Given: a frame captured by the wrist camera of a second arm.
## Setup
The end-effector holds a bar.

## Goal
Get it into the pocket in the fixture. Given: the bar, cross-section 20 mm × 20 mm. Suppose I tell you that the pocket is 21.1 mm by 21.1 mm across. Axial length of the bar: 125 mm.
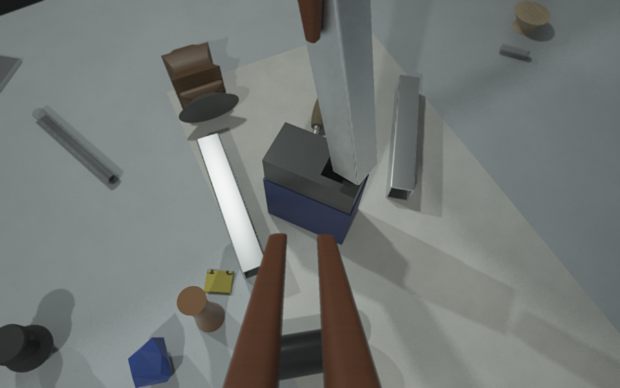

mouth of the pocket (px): (341, 168)
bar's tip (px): (354, 166)
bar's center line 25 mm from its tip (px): (351, 140)
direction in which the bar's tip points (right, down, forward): [0.17, 0.52, 0.84]
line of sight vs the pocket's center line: 32°
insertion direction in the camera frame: [-0.03, 0.46, 0.89]
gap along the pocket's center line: 14 mm
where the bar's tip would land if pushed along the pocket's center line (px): (351, 178)

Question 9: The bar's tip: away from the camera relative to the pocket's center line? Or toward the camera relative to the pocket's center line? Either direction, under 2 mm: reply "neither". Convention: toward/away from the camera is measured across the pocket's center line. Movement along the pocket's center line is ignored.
toward

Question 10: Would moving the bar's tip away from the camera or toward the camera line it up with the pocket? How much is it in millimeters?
6 mm away

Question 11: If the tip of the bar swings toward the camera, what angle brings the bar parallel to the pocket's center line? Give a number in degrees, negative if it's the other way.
-1

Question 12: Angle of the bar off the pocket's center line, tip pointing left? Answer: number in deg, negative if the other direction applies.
-12

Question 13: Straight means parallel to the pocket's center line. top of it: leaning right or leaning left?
left

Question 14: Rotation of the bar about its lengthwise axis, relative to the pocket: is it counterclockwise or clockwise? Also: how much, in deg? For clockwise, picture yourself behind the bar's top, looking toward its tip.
15° clockwise

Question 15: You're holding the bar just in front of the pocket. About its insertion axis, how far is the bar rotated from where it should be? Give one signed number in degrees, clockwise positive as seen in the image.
+15°

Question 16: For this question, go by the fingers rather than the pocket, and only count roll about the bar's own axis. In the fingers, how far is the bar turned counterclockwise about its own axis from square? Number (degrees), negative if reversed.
0
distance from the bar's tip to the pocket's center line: 10 mm
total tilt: 12°
